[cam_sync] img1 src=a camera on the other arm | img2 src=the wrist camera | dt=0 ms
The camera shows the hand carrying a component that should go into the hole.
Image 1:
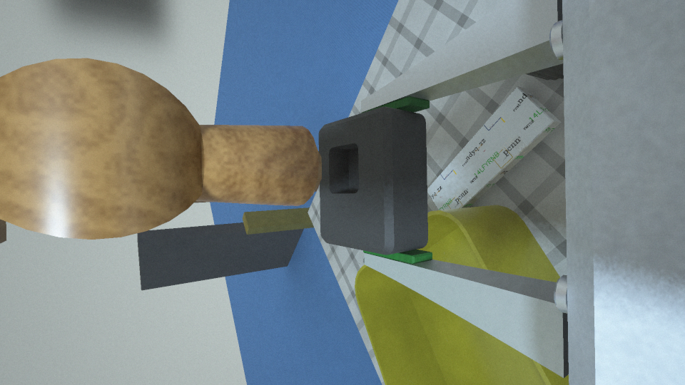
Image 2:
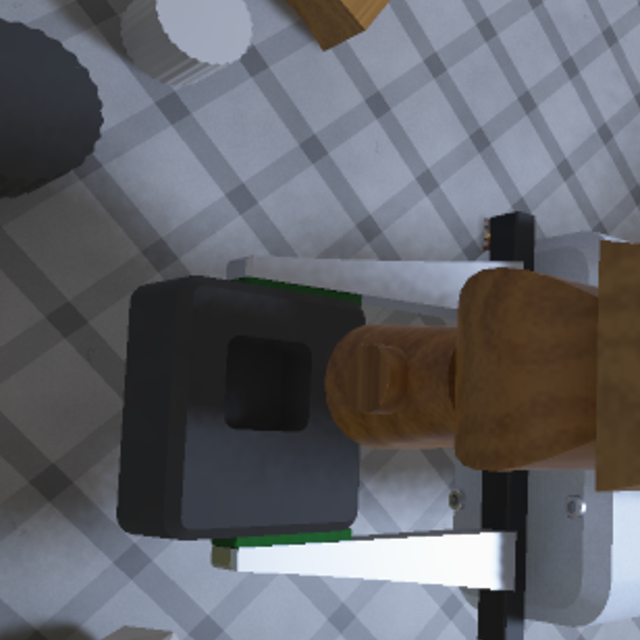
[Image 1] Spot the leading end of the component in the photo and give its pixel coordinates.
(314, 168)
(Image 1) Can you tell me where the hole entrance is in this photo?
(342, 169)
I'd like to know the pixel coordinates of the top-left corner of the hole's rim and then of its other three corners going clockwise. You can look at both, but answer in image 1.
(328, 148), (358, 142), (359, 193), (329, 193)
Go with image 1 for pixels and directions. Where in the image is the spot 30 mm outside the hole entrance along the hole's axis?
(248, 166)
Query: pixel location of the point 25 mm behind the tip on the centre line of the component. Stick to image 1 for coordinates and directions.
(215, 165)
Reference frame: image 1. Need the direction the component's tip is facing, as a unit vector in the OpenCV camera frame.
[0.79, -0.02, 0.61]
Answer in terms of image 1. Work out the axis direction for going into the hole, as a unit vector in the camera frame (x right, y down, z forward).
[0.79, -0.02, 0.61]
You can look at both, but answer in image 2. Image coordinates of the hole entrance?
(269, 384)
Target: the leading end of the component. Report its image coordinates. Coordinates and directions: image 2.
(371, 389)
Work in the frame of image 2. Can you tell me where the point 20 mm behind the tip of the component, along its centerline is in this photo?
(458, 385)
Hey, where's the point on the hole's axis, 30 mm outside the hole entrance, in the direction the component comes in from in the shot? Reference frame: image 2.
(391, 377)
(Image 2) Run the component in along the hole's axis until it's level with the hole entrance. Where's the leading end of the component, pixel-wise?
(312, 392)
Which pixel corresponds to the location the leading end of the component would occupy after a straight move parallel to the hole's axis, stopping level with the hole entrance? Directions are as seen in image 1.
(359, 170)
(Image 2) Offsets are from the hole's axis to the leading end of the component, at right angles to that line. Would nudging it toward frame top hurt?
No
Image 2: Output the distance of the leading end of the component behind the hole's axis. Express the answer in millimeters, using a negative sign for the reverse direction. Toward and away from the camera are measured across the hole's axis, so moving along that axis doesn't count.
+7.8
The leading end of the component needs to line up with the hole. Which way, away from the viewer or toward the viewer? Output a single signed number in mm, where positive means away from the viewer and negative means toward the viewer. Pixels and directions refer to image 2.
-7.8
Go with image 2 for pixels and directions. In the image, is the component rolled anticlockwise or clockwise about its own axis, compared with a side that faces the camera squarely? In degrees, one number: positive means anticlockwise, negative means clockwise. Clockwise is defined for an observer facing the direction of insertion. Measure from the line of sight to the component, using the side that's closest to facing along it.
-6
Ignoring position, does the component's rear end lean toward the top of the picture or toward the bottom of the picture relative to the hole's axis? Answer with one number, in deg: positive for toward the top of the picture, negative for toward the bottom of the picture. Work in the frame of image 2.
0
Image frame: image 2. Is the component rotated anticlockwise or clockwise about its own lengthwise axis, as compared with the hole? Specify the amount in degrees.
0 degrees
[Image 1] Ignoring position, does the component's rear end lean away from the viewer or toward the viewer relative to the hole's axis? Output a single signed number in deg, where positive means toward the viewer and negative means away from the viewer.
0
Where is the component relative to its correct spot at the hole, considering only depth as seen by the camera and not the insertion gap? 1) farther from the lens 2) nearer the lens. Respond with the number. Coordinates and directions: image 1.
2
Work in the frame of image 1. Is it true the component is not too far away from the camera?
Yes
